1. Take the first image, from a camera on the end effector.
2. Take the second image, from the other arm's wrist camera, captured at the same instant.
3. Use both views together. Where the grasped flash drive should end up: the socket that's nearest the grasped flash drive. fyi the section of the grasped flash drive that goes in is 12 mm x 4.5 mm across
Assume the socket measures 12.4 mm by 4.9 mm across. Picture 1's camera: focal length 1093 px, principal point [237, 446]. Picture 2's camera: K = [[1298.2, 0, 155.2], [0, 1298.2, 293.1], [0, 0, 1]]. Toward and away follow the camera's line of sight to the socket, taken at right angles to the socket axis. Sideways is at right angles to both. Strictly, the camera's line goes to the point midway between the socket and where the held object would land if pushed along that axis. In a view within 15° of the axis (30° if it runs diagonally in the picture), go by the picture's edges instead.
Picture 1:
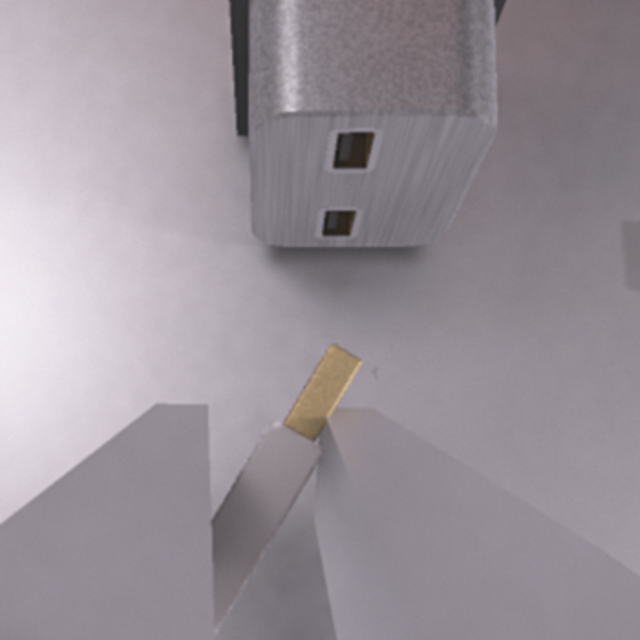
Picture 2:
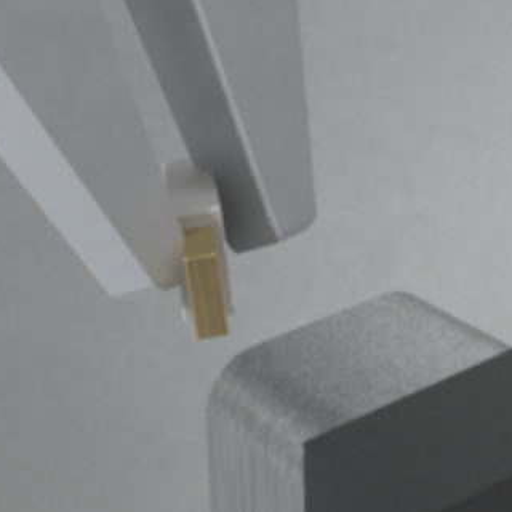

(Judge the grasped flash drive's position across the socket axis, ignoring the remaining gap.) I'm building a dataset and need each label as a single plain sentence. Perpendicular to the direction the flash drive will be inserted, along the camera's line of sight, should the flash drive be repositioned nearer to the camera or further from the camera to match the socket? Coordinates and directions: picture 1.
It should be repositioned further from the camera.
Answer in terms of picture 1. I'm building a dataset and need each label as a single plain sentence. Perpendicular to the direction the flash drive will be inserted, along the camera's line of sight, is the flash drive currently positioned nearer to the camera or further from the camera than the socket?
It is positioned nearer to the camera.
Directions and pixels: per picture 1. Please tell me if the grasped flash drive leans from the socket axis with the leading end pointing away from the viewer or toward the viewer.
Toward
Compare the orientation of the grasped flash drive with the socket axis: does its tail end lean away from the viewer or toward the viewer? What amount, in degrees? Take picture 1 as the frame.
Away, 5°
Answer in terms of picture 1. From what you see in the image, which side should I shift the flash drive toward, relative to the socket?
The right
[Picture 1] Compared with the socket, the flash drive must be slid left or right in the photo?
Right
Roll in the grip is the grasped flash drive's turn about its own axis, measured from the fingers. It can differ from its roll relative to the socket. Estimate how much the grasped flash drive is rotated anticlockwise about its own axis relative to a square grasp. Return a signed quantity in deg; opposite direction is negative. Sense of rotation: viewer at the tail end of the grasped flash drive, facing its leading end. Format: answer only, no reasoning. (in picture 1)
3
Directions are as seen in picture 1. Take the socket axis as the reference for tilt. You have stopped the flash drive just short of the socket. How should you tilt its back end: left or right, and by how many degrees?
Right, 31°
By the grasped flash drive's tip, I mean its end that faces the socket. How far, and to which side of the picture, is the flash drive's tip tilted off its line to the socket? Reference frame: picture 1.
31° to the right
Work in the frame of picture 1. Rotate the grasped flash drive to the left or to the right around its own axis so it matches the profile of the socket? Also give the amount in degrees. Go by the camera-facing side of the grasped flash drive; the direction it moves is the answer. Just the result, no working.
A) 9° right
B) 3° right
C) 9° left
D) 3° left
D
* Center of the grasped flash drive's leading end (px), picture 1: [343, 355]
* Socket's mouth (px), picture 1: [352, 151]
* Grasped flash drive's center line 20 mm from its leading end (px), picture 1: [264, 487]
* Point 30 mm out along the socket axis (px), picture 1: [355, 370]
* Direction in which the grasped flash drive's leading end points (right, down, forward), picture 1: [0.51, -0.86, 0.00]
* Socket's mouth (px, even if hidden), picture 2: [333, 395]
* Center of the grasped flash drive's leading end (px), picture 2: [206, 297]
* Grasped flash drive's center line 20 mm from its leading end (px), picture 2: [199, 247]
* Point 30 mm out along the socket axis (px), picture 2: [190, 300]
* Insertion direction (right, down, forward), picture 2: [0.54, 0.36, -0.76]
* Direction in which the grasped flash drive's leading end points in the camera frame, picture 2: [0.02, 0.37, -0.93]
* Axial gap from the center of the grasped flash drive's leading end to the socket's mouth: 28 mm
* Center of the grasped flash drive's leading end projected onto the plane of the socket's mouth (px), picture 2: [343, 385]
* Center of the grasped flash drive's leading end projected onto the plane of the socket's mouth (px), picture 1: [342, 149]
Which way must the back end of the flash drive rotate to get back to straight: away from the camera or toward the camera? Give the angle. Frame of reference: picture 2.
Toward the camera, 27°
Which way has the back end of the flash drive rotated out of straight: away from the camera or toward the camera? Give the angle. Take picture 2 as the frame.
Away from the camera, 27°
